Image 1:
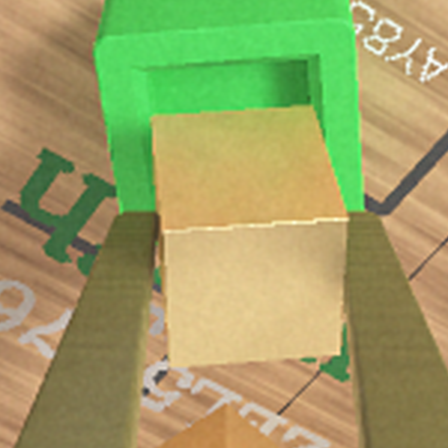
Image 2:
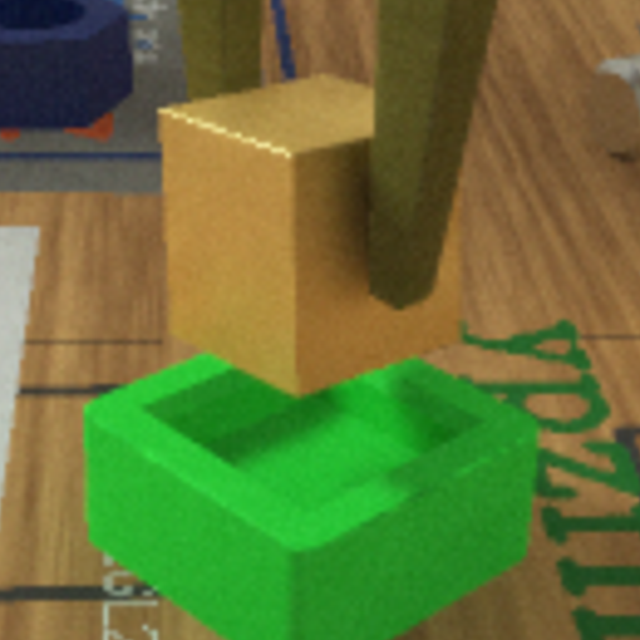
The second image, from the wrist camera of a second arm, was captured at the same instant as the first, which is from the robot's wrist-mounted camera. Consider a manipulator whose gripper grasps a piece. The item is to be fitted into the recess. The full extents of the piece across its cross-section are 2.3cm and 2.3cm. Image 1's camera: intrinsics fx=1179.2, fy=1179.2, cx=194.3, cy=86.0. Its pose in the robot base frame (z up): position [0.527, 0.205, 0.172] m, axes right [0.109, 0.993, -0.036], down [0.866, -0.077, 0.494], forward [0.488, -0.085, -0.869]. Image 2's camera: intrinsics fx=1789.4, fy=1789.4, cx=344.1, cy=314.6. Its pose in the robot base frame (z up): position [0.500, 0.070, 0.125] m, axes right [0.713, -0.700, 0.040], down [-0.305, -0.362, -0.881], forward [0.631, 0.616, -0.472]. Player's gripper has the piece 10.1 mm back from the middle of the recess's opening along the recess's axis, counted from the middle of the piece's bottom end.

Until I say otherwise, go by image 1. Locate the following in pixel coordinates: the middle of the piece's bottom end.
(232, 176)
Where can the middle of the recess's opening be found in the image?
(233, 140)
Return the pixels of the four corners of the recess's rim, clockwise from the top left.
(144, 77), (307, 65), (317, 200), (164, 210)
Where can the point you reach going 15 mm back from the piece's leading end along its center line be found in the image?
(244, 240)
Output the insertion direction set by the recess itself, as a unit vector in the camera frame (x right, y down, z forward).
[0.04, -0.49, 0.87]
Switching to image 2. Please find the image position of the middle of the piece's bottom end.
(313, 338)
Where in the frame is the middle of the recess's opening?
(312, 414)
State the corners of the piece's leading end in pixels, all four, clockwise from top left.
(170, 335), (328, 287), (459, 342), (297, 398)
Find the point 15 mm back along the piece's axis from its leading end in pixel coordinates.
(311, 211)
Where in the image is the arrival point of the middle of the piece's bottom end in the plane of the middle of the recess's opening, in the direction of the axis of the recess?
(311, 415)
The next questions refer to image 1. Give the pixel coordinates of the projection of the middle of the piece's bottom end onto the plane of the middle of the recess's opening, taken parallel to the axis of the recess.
(233, 139)
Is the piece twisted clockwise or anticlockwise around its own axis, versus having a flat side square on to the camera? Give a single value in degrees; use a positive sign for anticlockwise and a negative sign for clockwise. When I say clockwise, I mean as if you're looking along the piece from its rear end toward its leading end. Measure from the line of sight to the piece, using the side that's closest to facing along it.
-8
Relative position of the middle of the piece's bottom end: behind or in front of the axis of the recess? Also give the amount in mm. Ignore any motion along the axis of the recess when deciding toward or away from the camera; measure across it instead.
0 mm
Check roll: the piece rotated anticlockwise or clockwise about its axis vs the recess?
clockwise
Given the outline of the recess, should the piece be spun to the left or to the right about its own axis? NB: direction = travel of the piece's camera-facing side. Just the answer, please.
left
